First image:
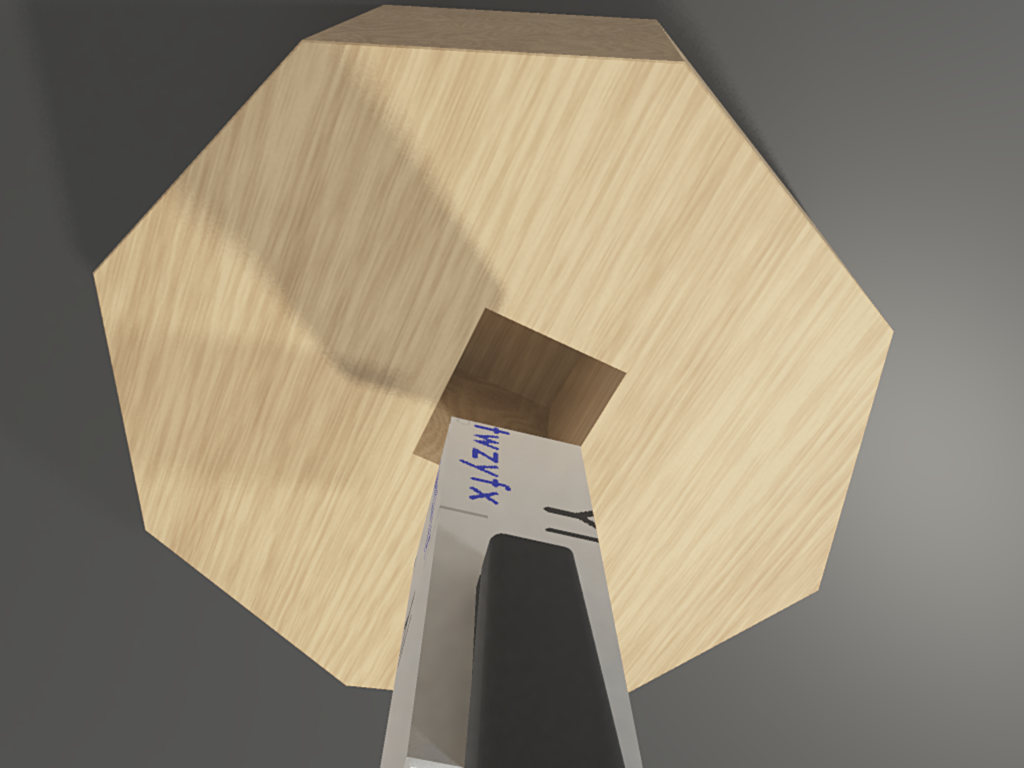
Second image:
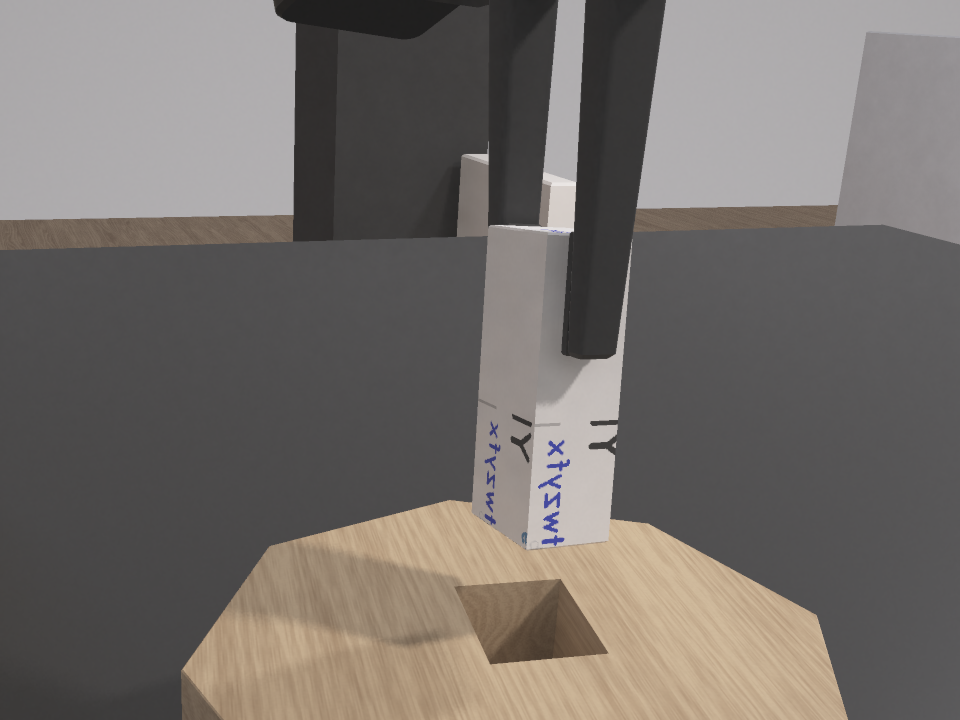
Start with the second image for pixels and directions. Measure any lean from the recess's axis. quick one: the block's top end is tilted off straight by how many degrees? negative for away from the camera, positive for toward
-8.3°

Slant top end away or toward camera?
toward

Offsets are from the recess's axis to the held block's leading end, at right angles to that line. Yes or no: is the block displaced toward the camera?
Yes
